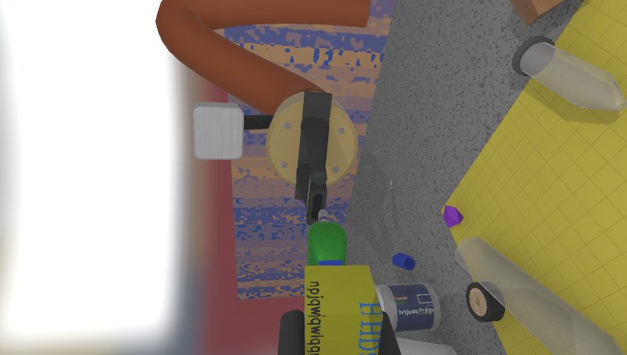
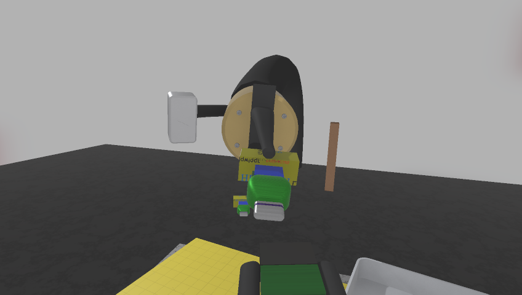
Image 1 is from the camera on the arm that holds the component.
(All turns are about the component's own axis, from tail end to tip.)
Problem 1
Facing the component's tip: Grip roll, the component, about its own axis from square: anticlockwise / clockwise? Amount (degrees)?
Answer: 0 deg
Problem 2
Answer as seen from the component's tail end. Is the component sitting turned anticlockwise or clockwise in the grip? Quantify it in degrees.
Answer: 0 deg
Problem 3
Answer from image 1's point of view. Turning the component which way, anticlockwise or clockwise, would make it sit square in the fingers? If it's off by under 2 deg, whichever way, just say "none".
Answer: none
